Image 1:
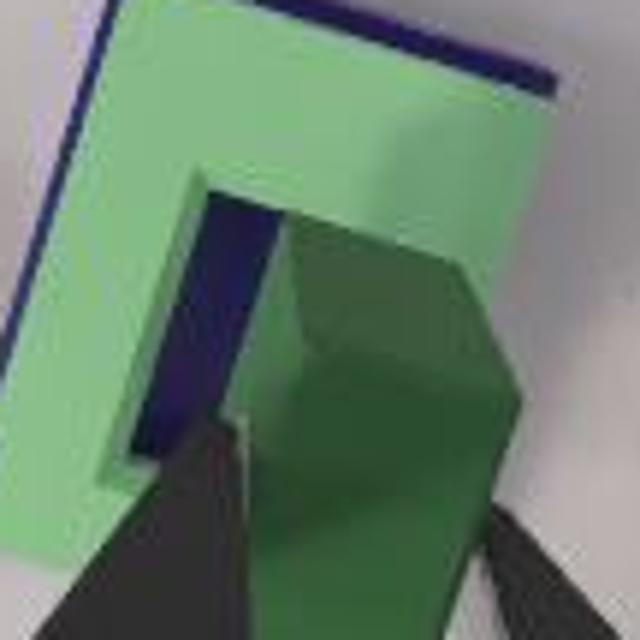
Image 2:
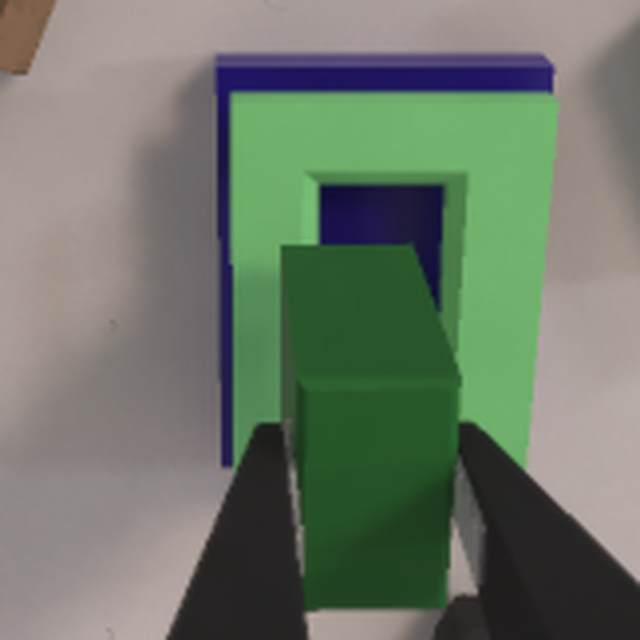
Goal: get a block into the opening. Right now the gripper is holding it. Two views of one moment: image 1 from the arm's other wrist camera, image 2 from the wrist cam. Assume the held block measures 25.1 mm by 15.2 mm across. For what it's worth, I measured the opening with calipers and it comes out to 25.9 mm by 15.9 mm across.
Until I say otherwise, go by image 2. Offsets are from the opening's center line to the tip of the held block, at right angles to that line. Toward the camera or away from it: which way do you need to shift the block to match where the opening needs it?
Toward

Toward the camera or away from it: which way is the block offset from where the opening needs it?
Away

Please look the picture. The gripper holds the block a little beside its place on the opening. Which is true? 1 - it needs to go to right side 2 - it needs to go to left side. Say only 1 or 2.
1
